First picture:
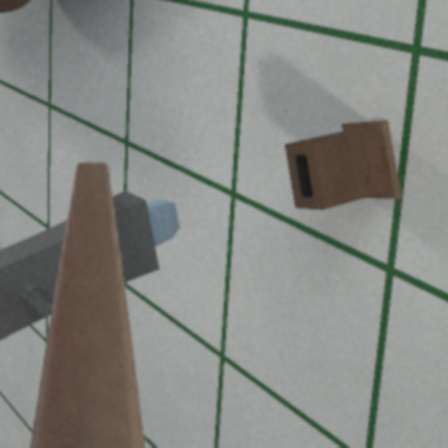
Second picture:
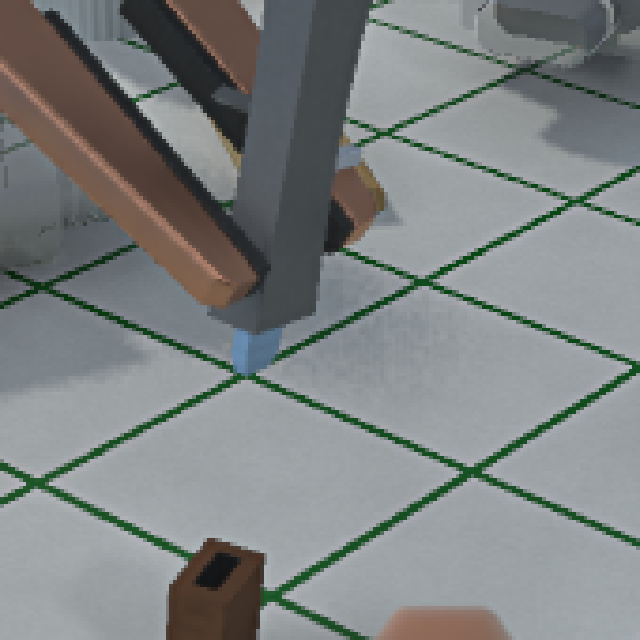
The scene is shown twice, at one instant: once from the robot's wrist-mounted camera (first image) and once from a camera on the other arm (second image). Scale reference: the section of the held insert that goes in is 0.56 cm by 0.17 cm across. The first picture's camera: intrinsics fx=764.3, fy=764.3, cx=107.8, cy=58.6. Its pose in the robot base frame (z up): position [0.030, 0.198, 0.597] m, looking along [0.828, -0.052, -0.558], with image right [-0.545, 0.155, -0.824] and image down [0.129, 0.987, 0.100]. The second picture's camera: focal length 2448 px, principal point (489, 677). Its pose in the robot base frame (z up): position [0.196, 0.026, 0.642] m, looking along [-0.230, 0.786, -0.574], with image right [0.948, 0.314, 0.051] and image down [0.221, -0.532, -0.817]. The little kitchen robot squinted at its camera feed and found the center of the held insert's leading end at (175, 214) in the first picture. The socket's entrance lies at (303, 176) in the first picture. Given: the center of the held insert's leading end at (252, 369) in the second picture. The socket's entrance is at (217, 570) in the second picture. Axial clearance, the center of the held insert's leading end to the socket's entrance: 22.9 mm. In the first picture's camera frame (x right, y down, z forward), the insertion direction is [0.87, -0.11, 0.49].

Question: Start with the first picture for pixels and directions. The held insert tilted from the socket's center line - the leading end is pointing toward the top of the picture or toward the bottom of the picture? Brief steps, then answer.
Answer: Leading end at (175, 214)
20 mm back along its center line: (48, 271)
If it were straight, that would be at (44, 247)
The difference has a component of 24.6 px toward the bottom of the picture
At about 8.11 px/mm, that's 24.6 / 8.11 = 3.0 mm
Its tail end leans asin(3.0 / 20) = 9° that way, so its leading end points toward the top of the picture
Answer: up

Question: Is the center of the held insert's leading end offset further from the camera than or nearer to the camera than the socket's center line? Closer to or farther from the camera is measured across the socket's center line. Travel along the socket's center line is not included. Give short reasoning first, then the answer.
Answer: The first picture: leading end at (175, 214), socket at (303, 176)
The second picture: leading end at (252, 369), socket at (217, 570)
Let g be the gap along the axis, d the offset away from the first picture's camera, and s the offset downward in the first picture
s ≈ 0.8 mm
In the first picture it looks 18.3 mm out along the axis: 0.75 g + 0.66 d = 18.3
In the second picture it looks 1.8 mm across the axis (right is positive): 0.98 d + 0.19 s = 1.8
Solving: g = 22.9 mm, d = 1.7 mm
Answer: further

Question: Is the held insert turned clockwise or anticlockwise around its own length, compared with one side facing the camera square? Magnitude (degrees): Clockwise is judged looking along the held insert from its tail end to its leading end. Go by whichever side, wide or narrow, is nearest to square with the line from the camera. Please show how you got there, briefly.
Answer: Across its leading end, its midline runs from (172, 201) to (177, 226)
Square to the camera, that would run from (169, 201) to (181, 227)
So it's rolled about 28° clockwise
Answer: clockwise, 28°

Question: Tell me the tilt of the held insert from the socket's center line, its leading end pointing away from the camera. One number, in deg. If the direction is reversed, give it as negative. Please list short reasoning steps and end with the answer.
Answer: Leading end at (175, 214)
20 mm back along its center line: (48, 271)
If it were straight, that would be at (44, 247)
The difference has a component of 3.9 px further from the camera
At about 3.0 px/mm, that's 3.9 / 3.0 = 1.3 mm
Its tail end leans asin(1.3 / 20) = 4° that way, so its leading end points nearer to the camera
Answer: -4

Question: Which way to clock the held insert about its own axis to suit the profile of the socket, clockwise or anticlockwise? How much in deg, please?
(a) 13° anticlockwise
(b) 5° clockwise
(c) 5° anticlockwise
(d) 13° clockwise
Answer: a
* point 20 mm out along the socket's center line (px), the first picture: (197, 202)
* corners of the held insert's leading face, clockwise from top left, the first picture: (170, 200), (175, 202), (180, 228), (175, 225)
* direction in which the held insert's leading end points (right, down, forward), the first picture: [0.85, -0.27, 0.46]
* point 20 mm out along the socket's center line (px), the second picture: (230, 397)
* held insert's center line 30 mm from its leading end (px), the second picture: (308, 58)
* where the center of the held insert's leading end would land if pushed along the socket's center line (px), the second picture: (236, 569)
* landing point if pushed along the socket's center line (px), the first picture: (297, 183)

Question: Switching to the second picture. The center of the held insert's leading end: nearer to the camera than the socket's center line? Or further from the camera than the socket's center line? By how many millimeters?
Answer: further, 0.5 mm

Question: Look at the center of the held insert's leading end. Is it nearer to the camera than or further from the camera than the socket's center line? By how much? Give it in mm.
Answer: further, 0.5 mm
